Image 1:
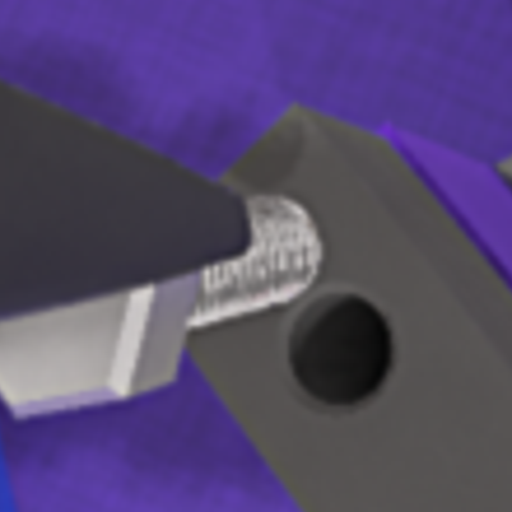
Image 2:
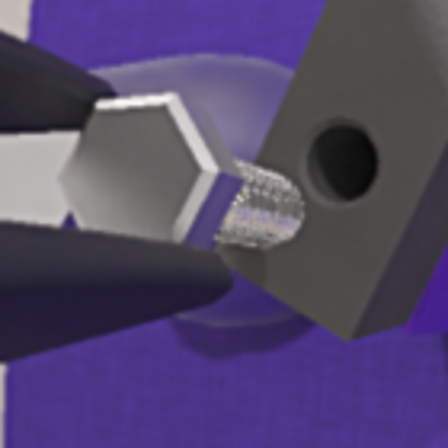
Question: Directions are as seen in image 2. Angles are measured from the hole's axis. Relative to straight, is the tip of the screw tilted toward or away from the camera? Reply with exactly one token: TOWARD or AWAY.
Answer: AWAY
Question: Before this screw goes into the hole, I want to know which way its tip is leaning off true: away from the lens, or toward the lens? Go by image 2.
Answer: Away from the lens
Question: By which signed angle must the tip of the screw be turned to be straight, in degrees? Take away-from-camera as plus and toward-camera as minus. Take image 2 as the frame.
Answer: -7°
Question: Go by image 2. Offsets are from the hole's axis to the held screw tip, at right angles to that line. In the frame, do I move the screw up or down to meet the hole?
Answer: up
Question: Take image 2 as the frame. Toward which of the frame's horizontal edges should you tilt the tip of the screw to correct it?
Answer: Toward the top edge
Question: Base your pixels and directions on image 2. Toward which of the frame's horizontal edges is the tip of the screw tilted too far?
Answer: Toward the bottom edge
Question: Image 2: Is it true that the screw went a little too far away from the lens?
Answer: Yes
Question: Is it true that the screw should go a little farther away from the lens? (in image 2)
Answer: No
